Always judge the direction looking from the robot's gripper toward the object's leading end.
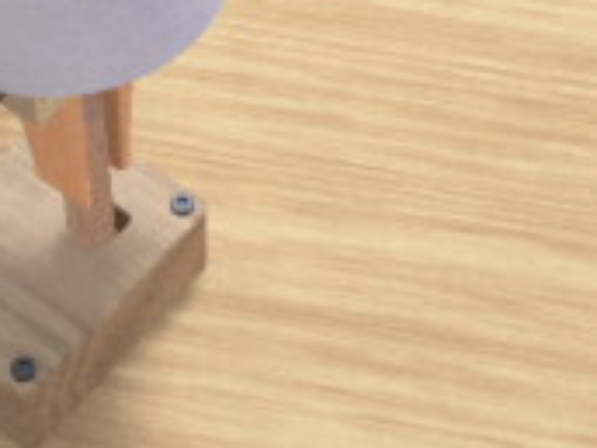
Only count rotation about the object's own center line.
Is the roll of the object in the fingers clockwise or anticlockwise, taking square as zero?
clockwise
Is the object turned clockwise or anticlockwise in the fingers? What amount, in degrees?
18 deg clockwise
